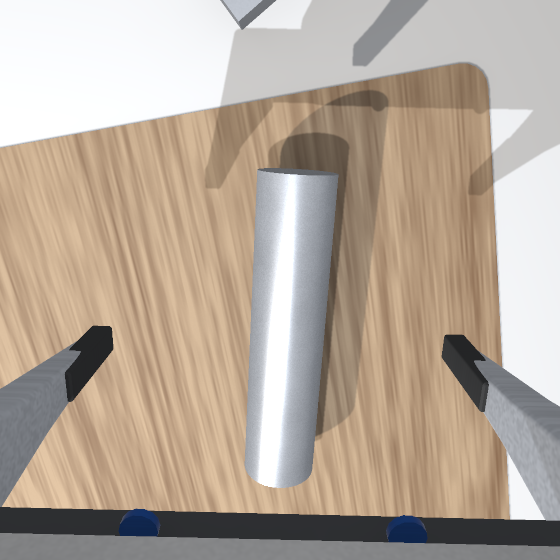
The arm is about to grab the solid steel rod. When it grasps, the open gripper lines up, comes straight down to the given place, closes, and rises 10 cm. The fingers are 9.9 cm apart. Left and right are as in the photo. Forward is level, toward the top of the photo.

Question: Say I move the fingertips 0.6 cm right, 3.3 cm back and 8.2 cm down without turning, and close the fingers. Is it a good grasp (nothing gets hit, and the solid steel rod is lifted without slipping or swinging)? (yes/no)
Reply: yes

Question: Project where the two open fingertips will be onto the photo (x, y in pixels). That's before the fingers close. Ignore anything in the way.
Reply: (188, 333) and (395, 338)

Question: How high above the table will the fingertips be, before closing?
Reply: 0.9 cm
